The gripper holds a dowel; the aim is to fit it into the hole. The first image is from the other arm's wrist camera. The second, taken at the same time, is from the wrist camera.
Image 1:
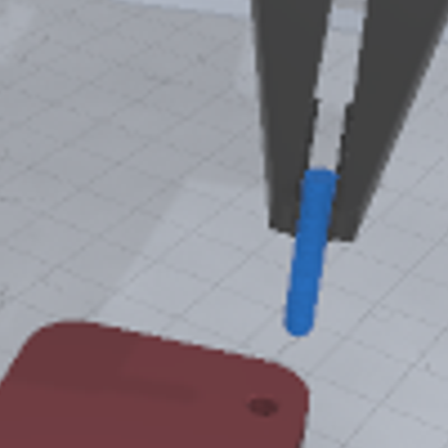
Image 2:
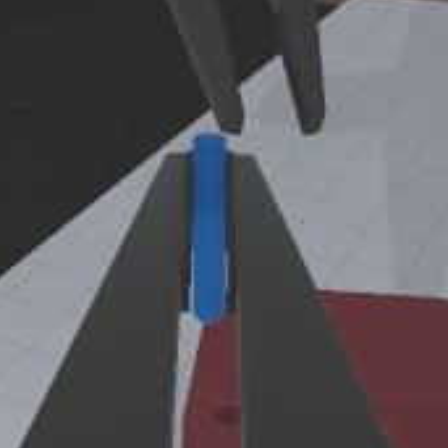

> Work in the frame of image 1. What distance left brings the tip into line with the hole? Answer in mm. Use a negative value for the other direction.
+5
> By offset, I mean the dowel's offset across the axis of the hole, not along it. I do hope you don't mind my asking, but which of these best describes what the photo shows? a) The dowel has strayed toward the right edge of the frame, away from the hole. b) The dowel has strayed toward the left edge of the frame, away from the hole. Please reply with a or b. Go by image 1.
a
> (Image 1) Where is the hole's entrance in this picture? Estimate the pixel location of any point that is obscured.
[262, 404]
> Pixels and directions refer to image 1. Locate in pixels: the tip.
[296, 334]
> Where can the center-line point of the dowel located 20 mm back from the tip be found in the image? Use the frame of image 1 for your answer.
[310, 246]
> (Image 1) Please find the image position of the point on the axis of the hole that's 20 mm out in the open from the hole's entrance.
[273, 323]
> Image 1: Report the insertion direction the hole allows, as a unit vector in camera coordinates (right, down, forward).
[-0.05, 0.80, 0.60]
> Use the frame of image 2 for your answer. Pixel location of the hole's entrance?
[232, 413]
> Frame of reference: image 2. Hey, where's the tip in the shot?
[208, 321]
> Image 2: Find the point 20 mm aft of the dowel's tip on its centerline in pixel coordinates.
[209, 219]
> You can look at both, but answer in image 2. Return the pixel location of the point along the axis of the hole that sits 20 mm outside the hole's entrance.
[234, 315]
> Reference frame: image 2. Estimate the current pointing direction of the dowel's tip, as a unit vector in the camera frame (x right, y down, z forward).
[-0.01, 0.97, 0.24]
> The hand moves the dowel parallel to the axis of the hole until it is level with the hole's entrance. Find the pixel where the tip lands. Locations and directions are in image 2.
[207, 412]
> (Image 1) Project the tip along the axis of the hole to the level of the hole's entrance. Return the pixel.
[285, 408]
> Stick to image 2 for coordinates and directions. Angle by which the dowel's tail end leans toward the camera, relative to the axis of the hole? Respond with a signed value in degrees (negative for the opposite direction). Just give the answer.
0
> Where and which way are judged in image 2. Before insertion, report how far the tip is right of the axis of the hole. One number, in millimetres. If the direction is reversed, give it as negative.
-5
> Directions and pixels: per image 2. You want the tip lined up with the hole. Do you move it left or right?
Right
